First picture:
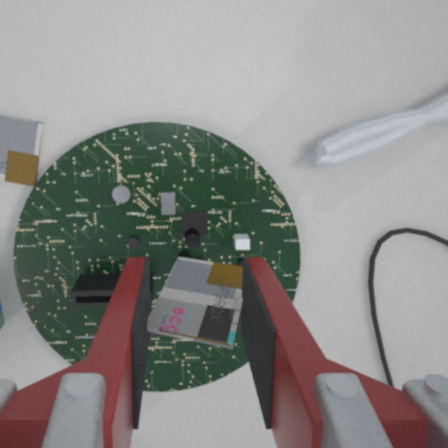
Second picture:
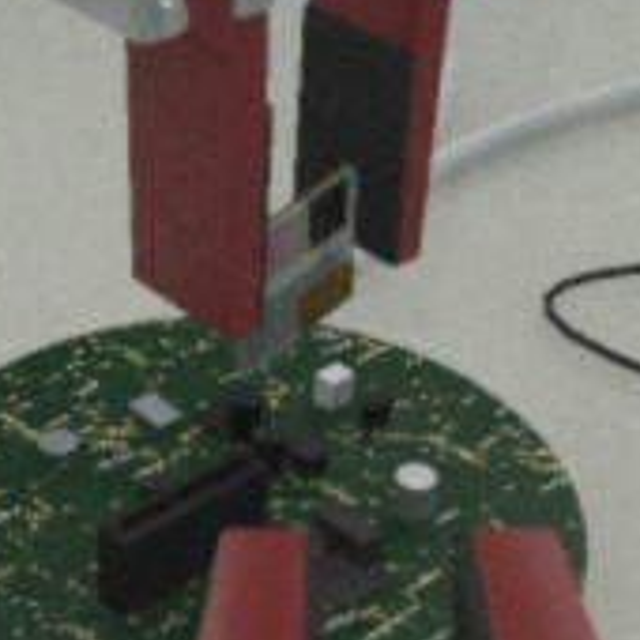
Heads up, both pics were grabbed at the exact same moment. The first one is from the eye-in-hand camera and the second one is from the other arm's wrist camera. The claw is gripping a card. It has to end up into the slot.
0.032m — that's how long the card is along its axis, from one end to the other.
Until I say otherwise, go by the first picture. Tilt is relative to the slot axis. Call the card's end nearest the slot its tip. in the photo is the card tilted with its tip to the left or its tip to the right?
right
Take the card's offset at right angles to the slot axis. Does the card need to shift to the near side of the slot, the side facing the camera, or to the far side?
far
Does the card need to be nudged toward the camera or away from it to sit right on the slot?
Away from it
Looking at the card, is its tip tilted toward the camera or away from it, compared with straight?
toward
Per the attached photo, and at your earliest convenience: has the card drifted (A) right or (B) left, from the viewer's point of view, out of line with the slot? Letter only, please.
A
